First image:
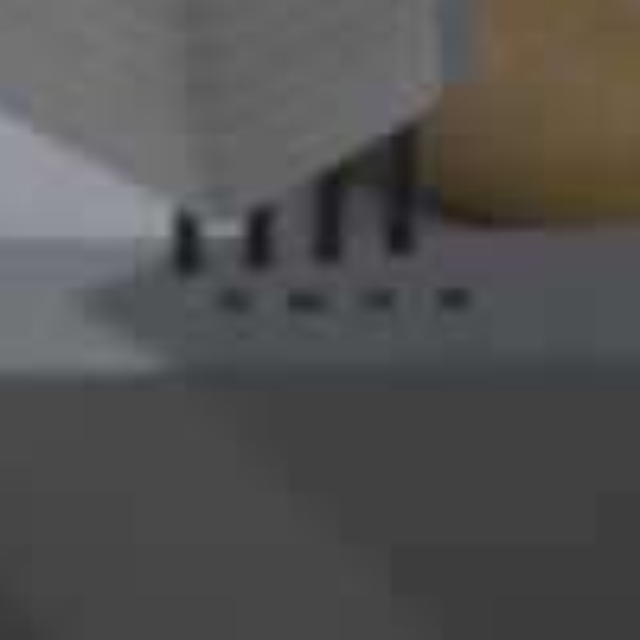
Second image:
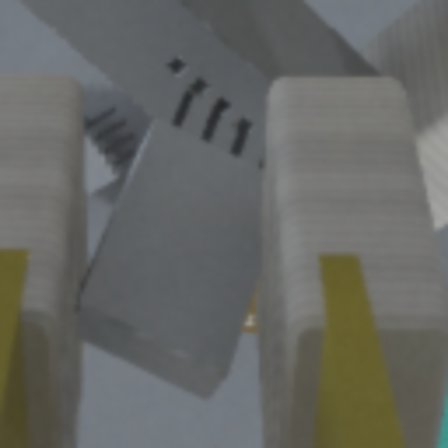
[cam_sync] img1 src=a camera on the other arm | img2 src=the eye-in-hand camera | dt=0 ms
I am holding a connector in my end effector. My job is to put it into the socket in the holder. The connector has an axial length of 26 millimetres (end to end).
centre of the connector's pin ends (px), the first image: x=292, y=262
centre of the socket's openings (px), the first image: x=341, y=298
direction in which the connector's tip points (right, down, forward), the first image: [-0.03, 0.90, 0.44]
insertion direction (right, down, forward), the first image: [0.03, 0.82, 0.57]
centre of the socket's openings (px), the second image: x=210, y=96
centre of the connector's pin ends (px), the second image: x=231, y=116
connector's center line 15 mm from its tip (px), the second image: x=184, y=243
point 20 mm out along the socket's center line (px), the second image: x=183, y=258
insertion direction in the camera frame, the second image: [0.15, -0.65, 0.75]
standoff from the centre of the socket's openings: 2.0 mm
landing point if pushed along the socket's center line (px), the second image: x=233, y=102
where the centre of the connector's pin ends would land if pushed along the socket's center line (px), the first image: x=295, y=313
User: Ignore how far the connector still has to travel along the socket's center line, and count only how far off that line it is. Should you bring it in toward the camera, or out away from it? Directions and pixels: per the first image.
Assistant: Out away from it
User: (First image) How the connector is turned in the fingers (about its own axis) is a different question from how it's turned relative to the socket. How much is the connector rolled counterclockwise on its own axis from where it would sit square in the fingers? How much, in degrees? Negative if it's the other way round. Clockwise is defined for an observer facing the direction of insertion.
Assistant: -22
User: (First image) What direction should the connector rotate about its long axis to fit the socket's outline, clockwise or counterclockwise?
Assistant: clockwise
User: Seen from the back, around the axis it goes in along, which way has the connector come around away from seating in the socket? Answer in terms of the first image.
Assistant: Counterclockwise
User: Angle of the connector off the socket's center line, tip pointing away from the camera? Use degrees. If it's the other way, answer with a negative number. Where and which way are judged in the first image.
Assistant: -8
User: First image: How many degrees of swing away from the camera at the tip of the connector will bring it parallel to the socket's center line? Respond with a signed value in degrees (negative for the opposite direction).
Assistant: 8
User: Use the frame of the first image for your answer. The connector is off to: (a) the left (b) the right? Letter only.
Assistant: a
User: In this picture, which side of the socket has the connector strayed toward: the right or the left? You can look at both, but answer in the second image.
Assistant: It has strayed toward the right.
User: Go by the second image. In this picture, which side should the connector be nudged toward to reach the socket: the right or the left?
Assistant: It should be nudged toward the left.
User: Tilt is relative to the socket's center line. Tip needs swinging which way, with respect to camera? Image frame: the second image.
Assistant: Away from the camera.
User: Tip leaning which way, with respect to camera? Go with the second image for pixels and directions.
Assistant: Toward the camera.
